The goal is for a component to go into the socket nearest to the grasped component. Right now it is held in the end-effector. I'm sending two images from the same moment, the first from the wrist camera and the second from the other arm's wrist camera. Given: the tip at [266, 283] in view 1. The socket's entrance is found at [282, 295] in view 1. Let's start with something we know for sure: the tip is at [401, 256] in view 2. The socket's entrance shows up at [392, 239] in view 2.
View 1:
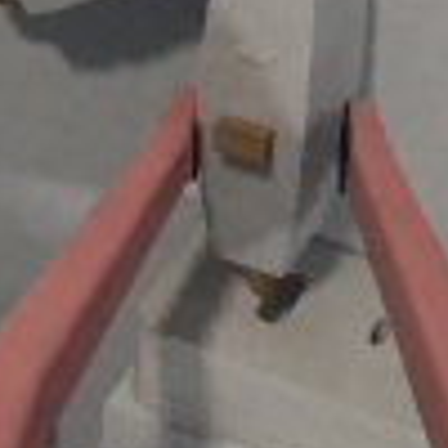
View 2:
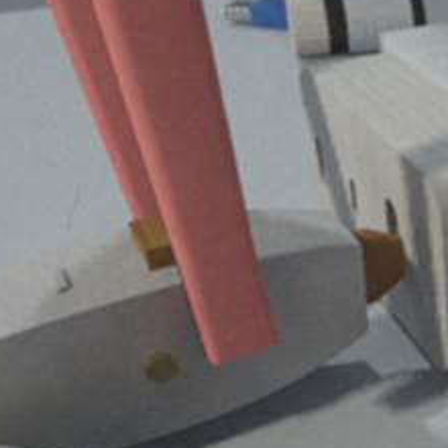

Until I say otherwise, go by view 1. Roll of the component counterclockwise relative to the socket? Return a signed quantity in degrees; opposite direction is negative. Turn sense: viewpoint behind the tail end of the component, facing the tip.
-2.6
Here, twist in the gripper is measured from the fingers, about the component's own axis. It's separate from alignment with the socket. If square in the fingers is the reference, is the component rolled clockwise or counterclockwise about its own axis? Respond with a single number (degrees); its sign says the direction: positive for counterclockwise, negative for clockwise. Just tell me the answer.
-21.7
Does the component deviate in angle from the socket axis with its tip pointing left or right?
Right
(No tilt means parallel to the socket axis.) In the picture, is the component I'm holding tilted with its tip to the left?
No
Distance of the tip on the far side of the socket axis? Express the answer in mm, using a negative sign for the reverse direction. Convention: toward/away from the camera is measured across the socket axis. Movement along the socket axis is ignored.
2.6
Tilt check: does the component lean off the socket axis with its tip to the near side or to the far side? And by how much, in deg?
Near side, 0.3°
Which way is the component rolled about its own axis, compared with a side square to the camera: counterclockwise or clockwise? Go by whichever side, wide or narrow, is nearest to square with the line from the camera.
Clockwise
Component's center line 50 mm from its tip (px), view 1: [285, 60]
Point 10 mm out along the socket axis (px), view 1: [289, 255]
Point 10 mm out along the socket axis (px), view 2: [343, 252]
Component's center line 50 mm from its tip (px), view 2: [129, 337]
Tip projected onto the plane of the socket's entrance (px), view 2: [402, 256]
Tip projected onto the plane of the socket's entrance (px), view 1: [265, 283]
